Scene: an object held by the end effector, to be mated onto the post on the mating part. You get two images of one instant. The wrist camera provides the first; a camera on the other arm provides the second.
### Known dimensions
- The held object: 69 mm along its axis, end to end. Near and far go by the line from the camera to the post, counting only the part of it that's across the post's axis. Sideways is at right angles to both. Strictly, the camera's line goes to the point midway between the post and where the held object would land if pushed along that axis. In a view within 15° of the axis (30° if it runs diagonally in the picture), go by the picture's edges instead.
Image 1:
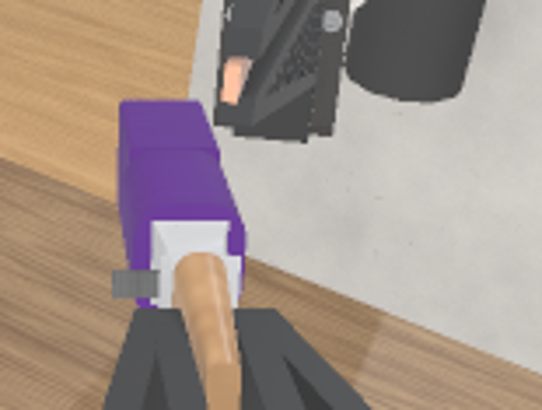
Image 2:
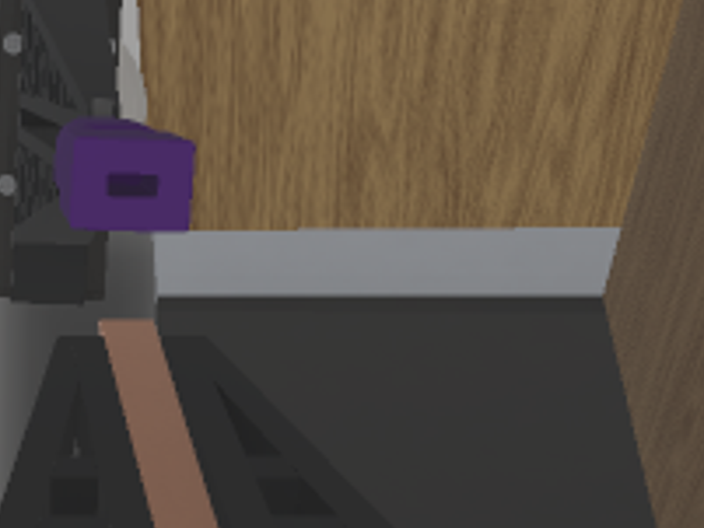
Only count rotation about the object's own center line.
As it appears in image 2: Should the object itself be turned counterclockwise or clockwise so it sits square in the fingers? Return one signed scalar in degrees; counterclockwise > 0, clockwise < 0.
0.0
